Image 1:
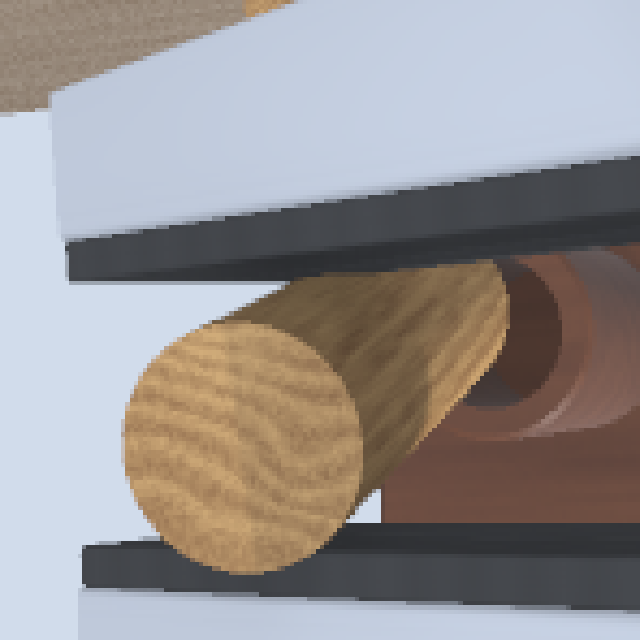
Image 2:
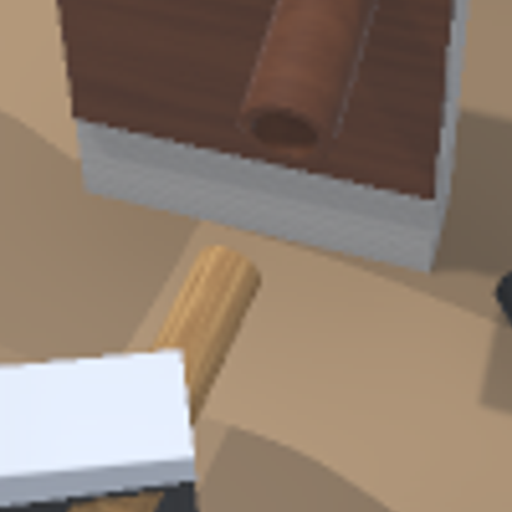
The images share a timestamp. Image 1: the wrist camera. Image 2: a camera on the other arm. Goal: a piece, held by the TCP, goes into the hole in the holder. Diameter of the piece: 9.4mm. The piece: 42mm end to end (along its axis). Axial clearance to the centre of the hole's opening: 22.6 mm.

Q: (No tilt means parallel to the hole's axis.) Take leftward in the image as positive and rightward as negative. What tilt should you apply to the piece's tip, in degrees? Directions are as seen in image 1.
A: -6°
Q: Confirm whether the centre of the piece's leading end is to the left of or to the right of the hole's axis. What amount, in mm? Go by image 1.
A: Right, 1.9 mm
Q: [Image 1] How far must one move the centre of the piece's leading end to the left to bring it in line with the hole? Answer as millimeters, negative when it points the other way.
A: 1.9
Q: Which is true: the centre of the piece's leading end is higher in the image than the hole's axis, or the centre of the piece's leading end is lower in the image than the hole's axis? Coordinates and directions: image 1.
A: Higher
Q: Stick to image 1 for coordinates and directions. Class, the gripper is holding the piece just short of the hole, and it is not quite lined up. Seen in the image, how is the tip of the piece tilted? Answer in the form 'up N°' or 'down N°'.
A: up 8°
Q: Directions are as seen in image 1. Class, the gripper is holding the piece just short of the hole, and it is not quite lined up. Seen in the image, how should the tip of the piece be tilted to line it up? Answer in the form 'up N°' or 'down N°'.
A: down 8°
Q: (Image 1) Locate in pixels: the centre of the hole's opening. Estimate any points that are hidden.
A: [489, 331]
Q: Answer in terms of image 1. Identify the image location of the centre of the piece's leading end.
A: [427, 310]
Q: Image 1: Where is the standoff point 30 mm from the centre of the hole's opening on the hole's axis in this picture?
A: [356, 324]
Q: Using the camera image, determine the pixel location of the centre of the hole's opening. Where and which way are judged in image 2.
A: [285, 134]
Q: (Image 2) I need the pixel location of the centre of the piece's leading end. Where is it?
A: [228, 270]
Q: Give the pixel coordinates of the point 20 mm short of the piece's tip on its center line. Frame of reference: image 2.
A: [171, 387]
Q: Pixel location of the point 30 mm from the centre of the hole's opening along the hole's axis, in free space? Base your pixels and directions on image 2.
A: [227, 318]
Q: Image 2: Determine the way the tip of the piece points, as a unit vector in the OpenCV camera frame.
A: [0.35, -0.57, 0.74]
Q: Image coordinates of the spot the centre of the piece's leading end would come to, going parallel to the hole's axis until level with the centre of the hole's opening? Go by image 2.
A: [272, 134]
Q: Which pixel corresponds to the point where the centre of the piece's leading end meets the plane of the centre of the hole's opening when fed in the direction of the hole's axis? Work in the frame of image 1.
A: [516, 318]
